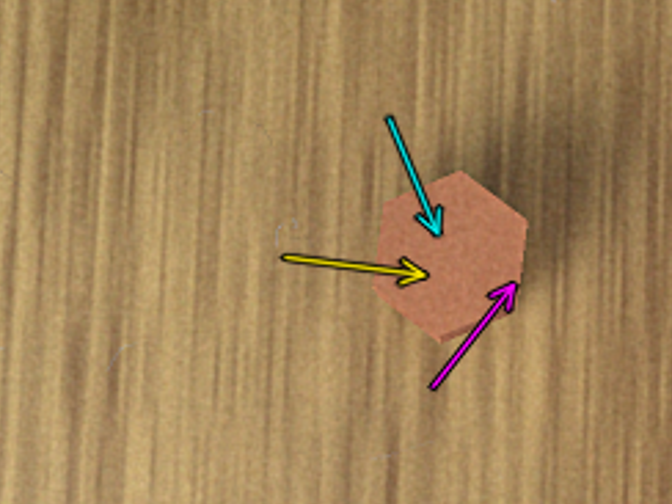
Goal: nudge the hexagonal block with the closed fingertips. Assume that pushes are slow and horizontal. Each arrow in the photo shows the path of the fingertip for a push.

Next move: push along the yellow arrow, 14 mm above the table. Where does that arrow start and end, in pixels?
From (284, 257) to (423, 275)

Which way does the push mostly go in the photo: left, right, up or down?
right

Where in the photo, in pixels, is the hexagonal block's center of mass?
(450, 259)

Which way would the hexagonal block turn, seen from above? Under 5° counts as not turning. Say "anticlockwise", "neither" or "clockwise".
anticlockwise
